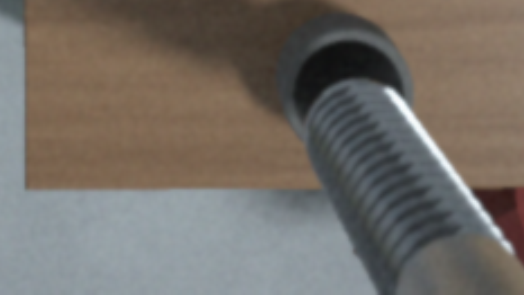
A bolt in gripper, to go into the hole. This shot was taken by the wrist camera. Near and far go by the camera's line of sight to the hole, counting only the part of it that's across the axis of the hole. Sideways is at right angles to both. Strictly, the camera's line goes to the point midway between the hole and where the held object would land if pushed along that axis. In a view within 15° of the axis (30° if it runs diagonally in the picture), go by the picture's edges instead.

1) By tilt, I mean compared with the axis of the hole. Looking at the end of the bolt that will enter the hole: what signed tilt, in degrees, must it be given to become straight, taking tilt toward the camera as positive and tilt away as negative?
-7°
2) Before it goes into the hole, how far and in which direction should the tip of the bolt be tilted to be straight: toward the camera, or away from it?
7° away from the camera
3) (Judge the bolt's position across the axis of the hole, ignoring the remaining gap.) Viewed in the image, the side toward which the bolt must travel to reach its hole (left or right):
Right
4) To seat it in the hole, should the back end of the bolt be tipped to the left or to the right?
left
